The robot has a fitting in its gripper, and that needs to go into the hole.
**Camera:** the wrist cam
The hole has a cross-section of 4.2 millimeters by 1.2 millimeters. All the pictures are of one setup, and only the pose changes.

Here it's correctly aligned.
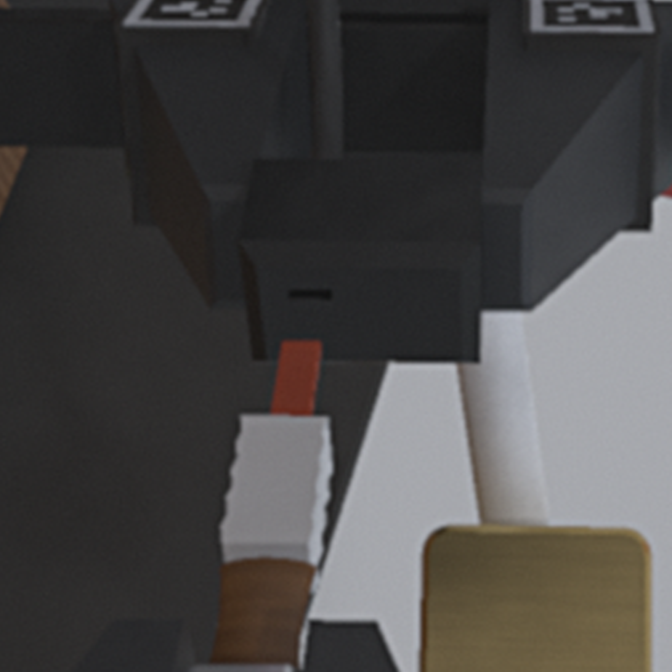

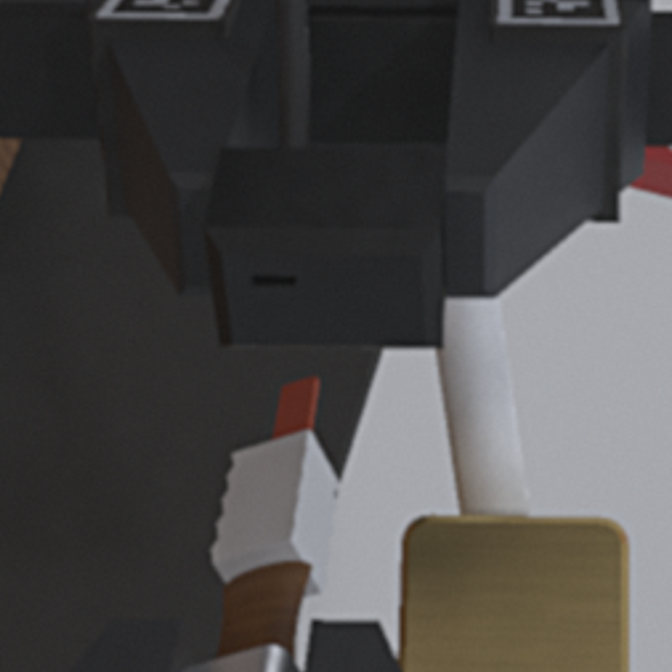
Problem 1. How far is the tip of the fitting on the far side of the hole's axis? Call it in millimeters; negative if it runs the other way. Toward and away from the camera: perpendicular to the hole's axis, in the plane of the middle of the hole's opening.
3.2

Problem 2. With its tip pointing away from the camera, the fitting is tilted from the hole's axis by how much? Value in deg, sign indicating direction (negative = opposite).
7

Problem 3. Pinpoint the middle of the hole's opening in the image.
(273, 281)

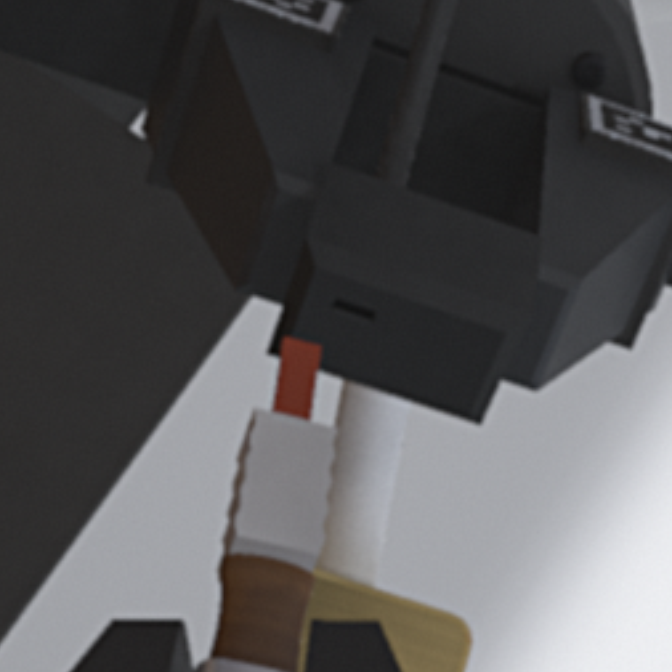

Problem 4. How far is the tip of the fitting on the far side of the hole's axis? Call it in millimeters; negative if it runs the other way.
-0.1

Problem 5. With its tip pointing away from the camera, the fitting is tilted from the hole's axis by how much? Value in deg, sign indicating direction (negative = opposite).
-2

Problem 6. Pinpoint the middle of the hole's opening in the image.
(353, 310)

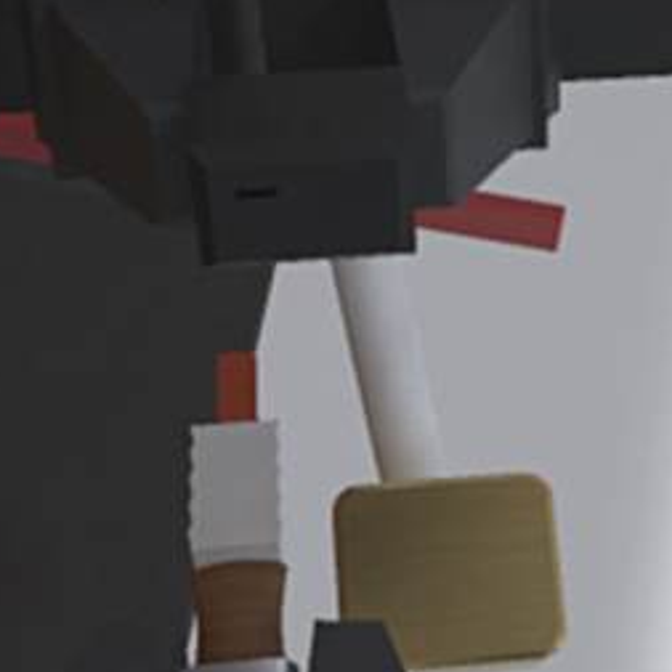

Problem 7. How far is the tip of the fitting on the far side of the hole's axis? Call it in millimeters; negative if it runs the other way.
2.8

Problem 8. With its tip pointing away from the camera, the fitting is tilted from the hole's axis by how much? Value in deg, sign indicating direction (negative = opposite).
0

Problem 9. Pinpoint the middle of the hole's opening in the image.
(256, 195)

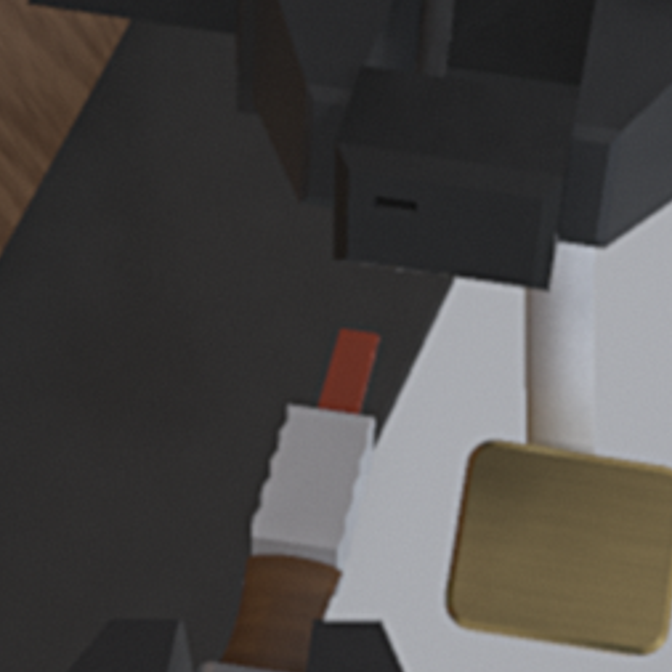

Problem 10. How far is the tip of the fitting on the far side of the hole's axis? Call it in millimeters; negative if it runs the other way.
0.2

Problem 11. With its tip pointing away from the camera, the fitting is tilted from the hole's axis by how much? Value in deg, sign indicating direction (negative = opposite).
0

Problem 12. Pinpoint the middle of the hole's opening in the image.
(395, 204)

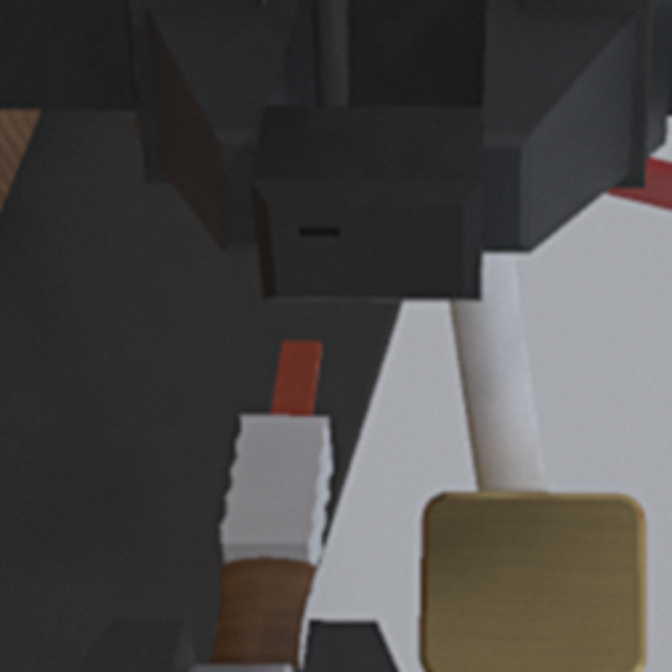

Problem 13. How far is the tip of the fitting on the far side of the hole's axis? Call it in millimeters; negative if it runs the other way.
-0.1

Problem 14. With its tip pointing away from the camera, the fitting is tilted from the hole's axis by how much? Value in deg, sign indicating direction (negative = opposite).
-1

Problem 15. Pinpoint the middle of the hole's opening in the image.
(318, 233)

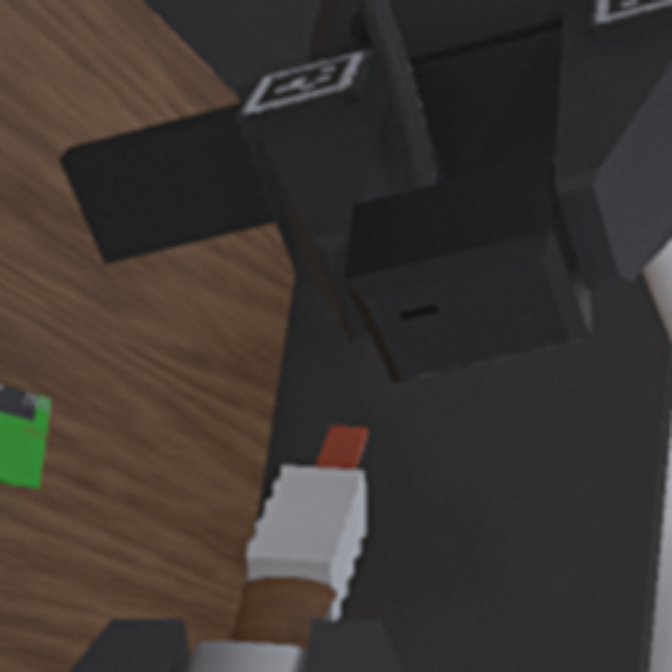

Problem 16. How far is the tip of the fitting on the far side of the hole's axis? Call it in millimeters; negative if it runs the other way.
-2.1

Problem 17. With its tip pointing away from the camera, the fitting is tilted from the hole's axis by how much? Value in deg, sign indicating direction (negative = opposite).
15

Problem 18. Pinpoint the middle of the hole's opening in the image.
(418, 314)

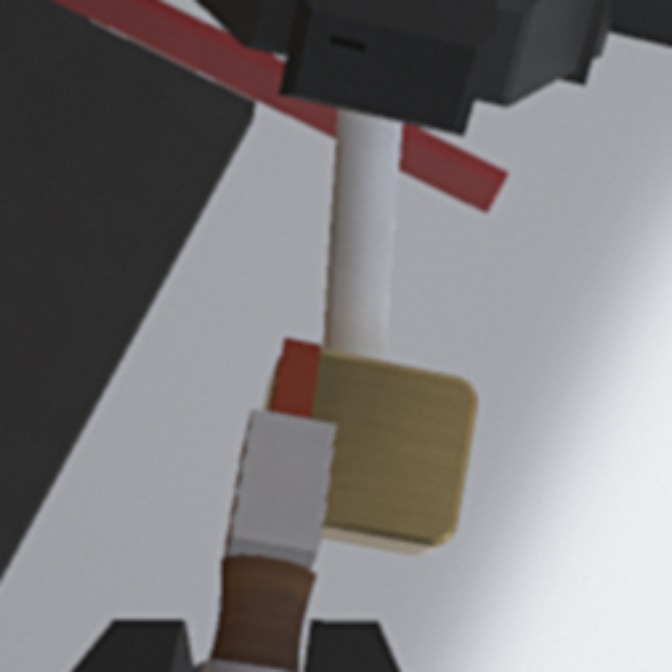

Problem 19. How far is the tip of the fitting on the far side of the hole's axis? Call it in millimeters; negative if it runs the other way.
-0.1

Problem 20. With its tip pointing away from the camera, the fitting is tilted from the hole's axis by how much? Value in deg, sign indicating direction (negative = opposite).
0

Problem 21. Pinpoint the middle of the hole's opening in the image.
(347, 44)
